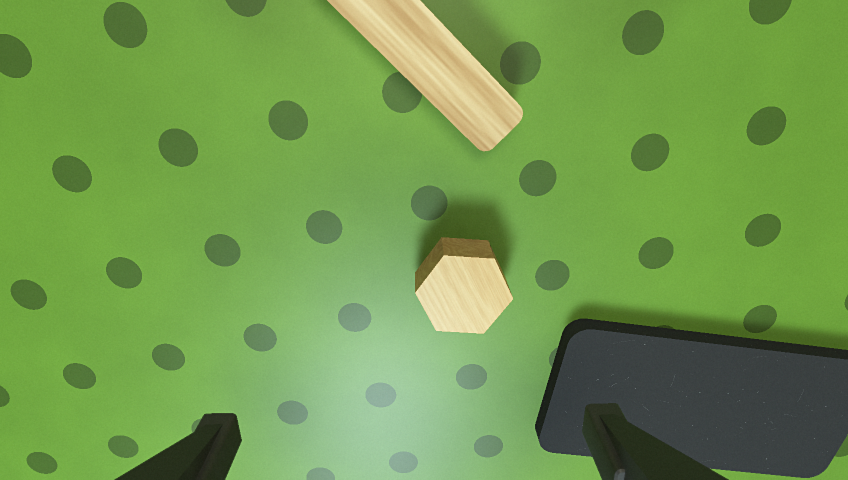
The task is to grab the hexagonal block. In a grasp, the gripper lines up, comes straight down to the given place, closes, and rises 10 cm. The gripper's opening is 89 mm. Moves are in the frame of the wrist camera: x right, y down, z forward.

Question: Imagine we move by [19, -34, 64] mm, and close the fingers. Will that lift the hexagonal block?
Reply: No.
